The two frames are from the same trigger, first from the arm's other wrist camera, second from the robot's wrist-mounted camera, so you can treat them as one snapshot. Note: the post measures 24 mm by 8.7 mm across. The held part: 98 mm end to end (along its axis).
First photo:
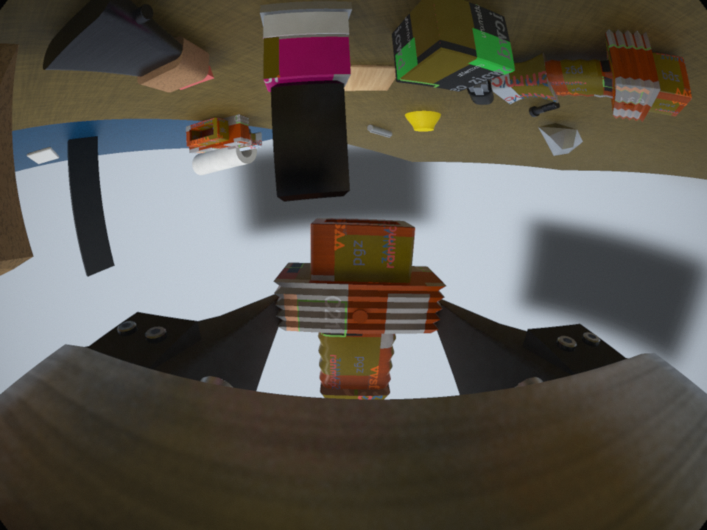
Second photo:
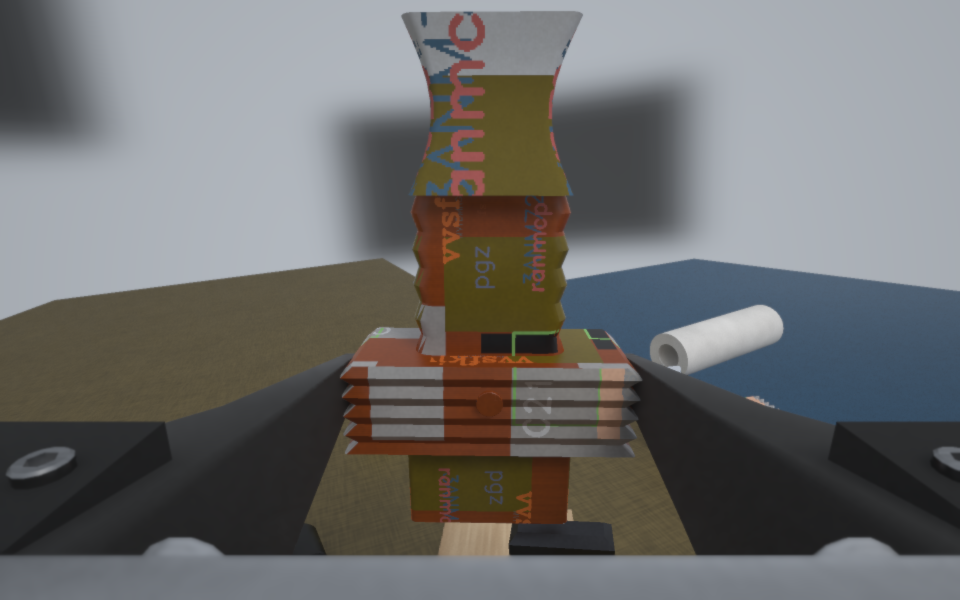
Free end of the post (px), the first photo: (313, 198)
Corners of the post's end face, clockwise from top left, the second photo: (519, 518), (603, 522), (604, 536), (517, 532)
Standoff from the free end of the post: 9 mm
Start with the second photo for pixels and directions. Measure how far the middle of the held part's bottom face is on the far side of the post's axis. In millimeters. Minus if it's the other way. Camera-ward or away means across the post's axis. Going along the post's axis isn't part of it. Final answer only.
0
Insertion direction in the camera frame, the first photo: [-0.05, -0.95, -0.32]
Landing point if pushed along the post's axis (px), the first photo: (361, 195)
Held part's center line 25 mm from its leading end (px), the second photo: (489, 398)
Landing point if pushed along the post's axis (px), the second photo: (491, 529)
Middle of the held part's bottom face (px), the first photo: (362, 221)
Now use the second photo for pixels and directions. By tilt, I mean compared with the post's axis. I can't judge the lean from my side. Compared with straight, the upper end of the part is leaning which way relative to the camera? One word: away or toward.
toward
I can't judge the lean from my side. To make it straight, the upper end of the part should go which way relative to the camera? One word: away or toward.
away
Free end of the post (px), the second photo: (560, 527)
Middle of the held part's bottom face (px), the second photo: (488, 495)
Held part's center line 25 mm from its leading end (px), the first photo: (359, 289)
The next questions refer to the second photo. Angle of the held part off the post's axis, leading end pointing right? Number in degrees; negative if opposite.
-5
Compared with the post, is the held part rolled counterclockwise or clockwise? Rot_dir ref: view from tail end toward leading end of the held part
Counterclockwise
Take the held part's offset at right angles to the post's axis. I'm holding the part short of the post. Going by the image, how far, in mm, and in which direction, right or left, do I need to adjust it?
16 mm, right
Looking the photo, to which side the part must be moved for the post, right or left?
Right
